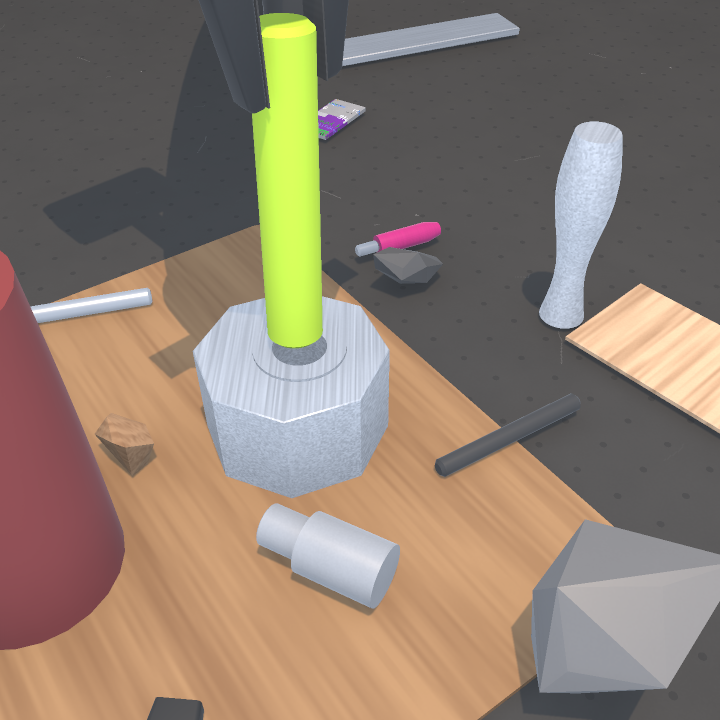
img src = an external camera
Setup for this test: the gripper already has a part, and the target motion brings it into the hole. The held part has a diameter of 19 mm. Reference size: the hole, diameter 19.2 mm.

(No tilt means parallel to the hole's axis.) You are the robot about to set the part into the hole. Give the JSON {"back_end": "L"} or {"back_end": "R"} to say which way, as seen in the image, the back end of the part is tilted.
{"back_end": "R"}

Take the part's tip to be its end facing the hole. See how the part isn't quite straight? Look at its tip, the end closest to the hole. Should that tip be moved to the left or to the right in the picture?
Right

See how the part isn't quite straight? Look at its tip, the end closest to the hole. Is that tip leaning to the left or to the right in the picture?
Left

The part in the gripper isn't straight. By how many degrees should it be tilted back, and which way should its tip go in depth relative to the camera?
5°, tip away from the camera

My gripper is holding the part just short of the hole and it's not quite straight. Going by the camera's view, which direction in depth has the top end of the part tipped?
Away from the camera

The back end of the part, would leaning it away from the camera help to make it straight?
No

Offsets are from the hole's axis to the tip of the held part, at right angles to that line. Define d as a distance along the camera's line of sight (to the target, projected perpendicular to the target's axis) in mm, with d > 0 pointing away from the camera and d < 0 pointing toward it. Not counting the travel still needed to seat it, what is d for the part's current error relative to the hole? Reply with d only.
1.5

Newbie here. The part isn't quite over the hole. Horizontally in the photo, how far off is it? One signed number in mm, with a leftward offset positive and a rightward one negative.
+1.1 mm

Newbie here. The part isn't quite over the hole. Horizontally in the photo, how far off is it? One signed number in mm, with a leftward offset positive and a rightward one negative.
+1.1 mm
